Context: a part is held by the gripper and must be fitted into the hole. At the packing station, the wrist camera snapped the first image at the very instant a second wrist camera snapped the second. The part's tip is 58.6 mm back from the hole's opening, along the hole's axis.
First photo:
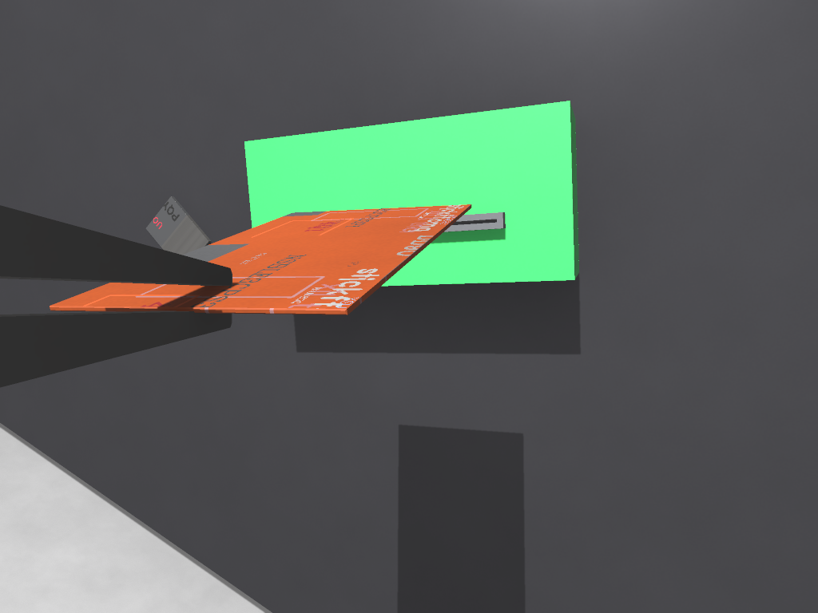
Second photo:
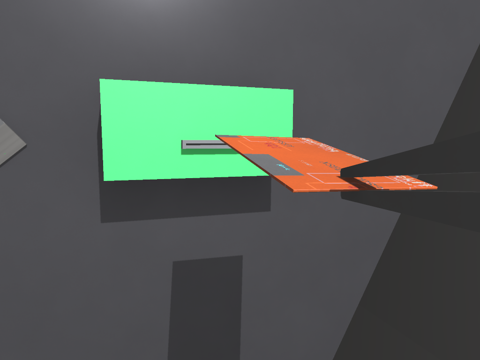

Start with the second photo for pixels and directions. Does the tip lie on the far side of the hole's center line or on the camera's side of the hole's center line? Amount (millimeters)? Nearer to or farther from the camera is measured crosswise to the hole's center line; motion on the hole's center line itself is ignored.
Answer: far side, 3.9 mm
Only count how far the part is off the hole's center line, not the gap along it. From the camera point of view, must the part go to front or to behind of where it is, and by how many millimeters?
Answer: To front, 3.9 mm
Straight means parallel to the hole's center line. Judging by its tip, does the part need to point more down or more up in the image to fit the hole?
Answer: down
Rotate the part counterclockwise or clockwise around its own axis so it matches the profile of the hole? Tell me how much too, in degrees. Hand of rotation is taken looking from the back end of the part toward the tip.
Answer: counterclockwise, 2°
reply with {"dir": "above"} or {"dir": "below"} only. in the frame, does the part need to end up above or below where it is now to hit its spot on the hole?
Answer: {"dir": "below"}
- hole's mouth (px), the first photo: (425, 225)
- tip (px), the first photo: (378, 210)
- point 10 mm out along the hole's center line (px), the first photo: (417, 225)
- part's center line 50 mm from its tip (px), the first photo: (295, 253)
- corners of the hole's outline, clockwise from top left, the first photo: (361, 227), (493, 219), (494, 222), (362, 231)
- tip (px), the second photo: (264, 137)
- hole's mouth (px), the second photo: (225, 144)
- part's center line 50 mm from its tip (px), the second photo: (312, 160)
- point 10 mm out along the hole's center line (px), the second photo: (229, 144)
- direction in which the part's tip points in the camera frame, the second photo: [-0.32, -0.30, 0.90]
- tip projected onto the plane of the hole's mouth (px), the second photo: (230, 138)
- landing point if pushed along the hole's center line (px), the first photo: (434, 213)
